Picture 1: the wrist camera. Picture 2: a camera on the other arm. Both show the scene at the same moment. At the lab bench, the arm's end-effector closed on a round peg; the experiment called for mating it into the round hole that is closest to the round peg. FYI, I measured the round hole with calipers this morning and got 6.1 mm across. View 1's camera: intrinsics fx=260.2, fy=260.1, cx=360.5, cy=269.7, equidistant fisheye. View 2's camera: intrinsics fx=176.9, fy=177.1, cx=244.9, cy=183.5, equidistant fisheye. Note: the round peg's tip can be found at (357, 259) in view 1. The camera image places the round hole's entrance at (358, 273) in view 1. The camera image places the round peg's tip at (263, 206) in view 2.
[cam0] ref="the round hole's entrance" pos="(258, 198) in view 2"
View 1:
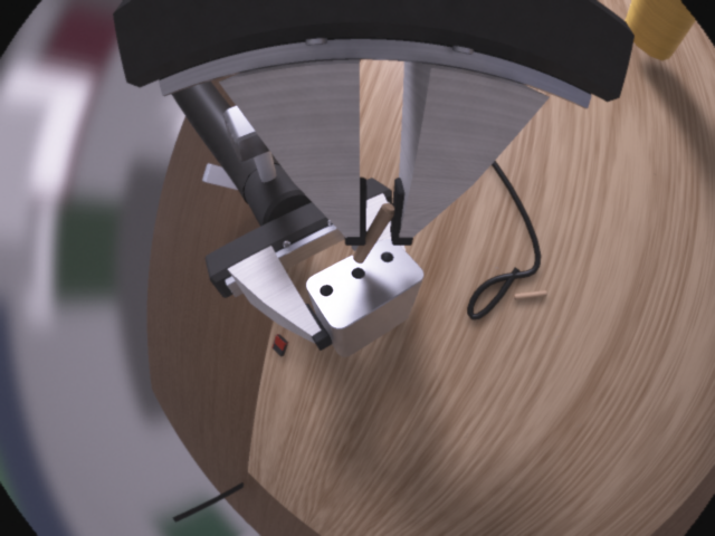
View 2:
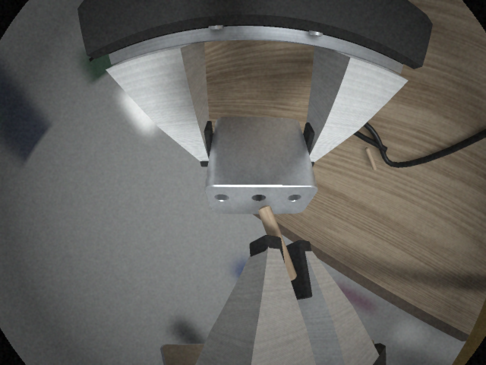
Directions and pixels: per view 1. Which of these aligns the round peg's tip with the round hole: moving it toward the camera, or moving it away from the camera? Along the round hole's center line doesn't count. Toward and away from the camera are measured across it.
Toward

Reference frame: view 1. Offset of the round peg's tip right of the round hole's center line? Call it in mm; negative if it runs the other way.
0
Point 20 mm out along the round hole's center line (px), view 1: (357, 244)
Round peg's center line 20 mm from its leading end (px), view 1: (376, 229)
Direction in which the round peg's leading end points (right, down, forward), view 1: [-0.36, 0.56, 0.75]
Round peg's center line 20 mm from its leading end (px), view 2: (280, 252)
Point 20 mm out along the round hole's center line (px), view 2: (260, 242)
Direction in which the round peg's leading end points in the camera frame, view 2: [-0.32, -0.88, 0.36]
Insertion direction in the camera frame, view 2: [0.00, -0.85, 0.53]
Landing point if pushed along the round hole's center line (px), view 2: (263, 195)
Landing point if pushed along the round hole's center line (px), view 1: (357, 267)
